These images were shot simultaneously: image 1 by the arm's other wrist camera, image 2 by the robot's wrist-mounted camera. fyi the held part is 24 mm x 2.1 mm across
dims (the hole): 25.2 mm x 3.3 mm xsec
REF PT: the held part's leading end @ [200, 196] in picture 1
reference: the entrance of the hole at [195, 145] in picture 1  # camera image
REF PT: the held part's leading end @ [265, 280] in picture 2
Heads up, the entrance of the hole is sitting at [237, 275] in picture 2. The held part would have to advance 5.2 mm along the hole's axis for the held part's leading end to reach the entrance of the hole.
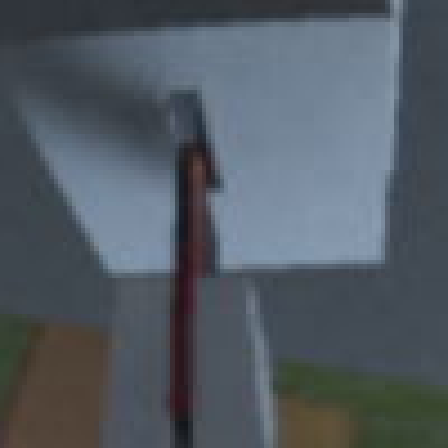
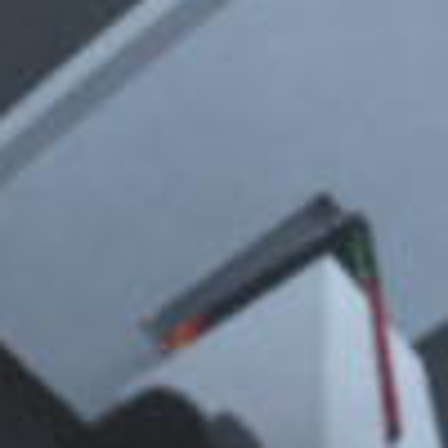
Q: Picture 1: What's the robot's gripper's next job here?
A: Tilt the held part's back end 5 degrees further from the camera, pivoting on its leading end. Move the held part 1 mm to the left and 3 mm nearer to the camera. Then push it straight in.
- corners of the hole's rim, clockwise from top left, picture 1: [165, 92], [195, 90], [221, 190], [196, 191]
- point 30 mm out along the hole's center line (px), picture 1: [193, 386]
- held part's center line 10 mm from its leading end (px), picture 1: [198, 270]
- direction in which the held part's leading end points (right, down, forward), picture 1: [-0.03, -0.91, 0.41]
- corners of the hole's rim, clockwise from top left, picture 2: [135, 331], [324, 194], [343, 217], [155, 351]
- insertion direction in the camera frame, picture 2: [-0.07, -0.51, 0.86]
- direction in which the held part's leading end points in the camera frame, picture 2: [0.00, -0.56, 0.83]
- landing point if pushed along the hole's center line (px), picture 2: [262, 255]
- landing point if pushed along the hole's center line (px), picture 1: [200, 158]
